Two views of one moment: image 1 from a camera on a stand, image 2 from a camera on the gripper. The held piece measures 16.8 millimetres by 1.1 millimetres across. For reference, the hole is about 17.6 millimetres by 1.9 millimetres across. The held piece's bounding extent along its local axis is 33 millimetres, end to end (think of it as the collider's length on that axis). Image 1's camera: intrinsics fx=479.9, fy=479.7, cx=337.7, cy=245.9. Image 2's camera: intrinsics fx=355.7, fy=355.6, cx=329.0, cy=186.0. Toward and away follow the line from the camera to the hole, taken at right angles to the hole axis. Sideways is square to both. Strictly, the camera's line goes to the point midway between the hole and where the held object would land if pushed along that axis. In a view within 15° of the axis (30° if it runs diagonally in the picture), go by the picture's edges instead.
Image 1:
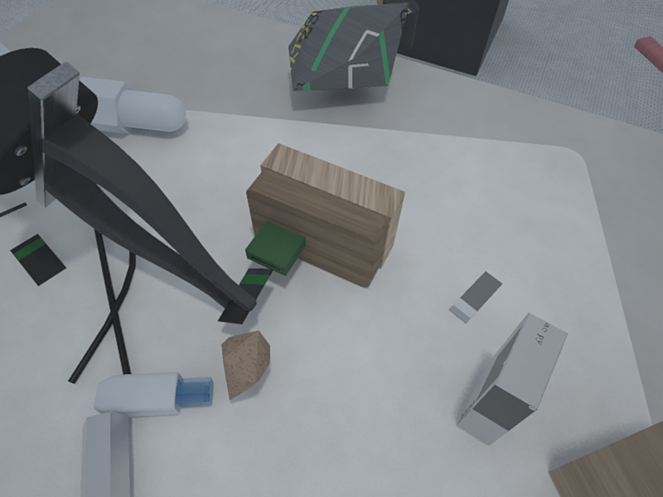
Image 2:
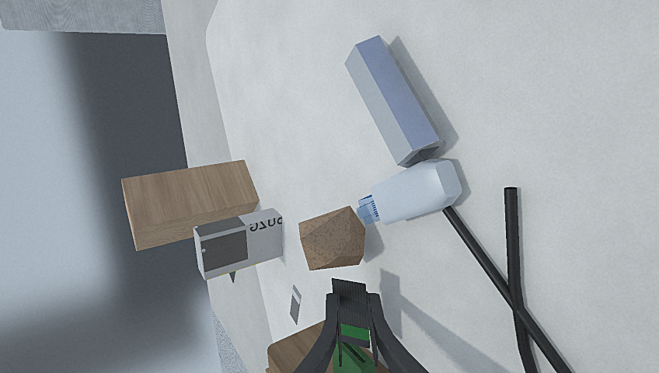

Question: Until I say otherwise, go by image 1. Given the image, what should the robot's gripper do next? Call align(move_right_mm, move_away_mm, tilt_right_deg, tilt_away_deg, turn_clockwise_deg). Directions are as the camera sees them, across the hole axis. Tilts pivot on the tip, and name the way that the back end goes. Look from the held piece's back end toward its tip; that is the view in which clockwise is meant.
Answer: align(0.1, -0.2, -4, 2, 30)

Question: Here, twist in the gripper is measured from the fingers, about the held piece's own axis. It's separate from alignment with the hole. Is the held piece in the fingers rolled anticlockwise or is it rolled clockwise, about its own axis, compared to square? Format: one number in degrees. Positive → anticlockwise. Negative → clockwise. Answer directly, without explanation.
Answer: -27

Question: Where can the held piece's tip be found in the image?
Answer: (260, 269)

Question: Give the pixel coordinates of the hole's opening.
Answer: (265, 263)

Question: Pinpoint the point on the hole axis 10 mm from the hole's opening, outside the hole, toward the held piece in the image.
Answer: (254, 278)

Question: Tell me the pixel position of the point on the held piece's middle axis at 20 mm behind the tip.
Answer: (242, 300)

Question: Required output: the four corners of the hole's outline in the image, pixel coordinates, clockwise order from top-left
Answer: (250, 255), (279, 269), (279, 271), (250, 257)

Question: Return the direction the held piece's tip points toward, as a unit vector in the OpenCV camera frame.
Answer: [0.37, -0.76, 0.54]

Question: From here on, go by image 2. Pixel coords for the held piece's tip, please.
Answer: (353, 343)

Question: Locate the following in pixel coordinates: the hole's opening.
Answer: (352, 350)

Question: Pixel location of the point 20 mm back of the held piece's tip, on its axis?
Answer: (350, 306)

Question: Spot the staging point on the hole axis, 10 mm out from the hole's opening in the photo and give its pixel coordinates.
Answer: (352, 332)

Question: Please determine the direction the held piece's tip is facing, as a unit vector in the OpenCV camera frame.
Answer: [0.08, 0.97, 0.23]

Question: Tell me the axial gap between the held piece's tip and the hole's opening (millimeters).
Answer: 3.9 mm

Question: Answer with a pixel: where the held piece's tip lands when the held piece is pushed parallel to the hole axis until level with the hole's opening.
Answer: (353, 350)

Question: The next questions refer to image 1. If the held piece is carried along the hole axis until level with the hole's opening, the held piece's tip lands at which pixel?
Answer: (264, 263)
